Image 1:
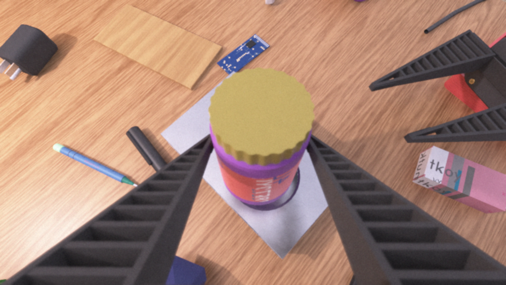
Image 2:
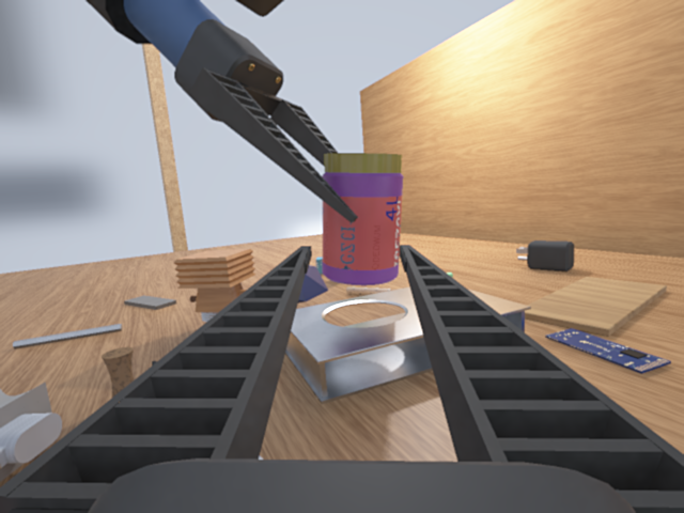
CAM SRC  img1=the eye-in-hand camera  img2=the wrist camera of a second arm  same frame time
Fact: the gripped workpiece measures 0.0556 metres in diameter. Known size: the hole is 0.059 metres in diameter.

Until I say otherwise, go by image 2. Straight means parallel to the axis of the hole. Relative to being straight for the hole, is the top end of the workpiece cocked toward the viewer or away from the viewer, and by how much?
Toward the viewer, 4°

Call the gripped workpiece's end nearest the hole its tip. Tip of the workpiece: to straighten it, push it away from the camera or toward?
Toward

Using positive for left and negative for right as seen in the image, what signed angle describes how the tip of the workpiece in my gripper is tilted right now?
5°

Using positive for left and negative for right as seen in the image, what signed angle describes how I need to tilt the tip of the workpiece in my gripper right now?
-5°

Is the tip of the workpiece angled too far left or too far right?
Too far left

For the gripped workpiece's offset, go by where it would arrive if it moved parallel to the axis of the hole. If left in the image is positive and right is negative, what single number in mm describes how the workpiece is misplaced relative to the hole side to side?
+1 mm

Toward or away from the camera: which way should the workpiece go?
Toward the camera

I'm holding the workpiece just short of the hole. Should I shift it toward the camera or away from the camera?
I should shift it toward the camera.

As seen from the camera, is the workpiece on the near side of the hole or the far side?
far
